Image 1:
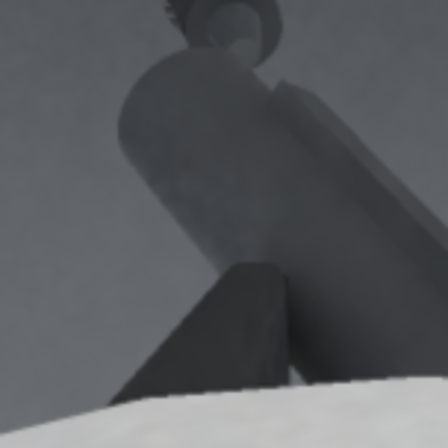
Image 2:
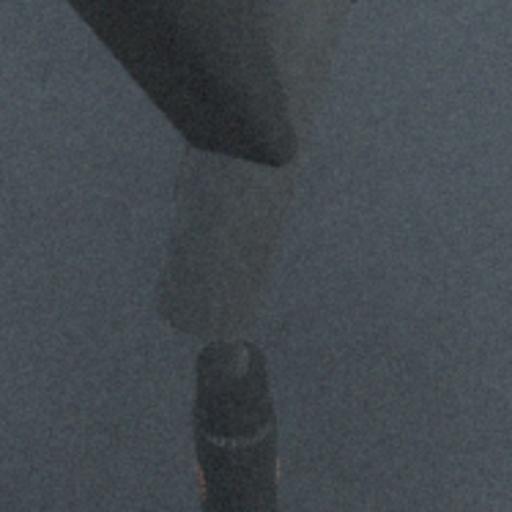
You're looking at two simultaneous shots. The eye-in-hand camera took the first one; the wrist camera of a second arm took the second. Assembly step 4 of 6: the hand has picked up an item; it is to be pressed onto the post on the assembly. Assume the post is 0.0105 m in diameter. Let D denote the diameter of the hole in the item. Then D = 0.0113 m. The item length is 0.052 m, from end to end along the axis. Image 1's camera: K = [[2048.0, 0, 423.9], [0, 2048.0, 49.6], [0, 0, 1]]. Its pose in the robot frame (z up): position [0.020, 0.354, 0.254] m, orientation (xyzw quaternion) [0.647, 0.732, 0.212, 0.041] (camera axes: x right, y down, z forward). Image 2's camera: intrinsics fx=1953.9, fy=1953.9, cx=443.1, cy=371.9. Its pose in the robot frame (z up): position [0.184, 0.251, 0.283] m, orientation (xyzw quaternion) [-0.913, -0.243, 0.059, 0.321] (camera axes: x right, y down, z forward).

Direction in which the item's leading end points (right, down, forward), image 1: [-0.50, -0.45, 0.74]
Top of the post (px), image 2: (228, 332)
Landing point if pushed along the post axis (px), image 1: (172, 59)
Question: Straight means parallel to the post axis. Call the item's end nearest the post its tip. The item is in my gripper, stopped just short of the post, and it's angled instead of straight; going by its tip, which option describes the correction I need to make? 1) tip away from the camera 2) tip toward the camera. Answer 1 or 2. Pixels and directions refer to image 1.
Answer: 1
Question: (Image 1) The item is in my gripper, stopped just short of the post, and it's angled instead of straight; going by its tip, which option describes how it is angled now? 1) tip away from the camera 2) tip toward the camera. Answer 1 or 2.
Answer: 2
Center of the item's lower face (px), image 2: (203, 308)
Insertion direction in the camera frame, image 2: [-0.05, 0.61, 0.79]
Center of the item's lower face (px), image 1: (187, 112)
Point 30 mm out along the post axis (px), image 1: (293, 189)
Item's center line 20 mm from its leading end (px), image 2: (239, 180)
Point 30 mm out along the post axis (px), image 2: (219, 179)
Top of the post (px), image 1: (243, 54)
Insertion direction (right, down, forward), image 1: [-0.21, -0.36, 0.91]
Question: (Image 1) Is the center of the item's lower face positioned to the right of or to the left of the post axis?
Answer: Left
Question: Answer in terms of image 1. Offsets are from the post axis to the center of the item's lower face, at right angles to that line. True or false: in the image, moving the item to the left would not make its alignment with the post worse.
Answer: False
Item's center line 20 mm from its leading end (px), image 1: (291, 231)
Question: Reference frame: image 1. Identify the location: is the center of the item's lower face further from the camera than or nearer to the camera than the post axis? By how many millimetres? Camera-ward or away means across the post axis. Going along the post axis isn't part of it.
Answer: 1.7 mm nearer
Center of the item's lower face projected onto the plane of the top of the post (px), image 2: (208, 368)
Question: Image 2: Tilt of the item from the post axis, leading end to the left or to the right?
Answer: Left
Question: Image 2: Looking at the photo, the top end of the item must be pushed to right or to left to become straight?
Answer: left
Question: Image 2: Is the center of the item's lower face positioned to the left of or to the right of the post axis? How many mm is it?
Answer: 3.0 mm left
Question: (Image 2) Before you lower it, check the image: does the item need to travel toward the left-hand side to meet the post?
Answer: No
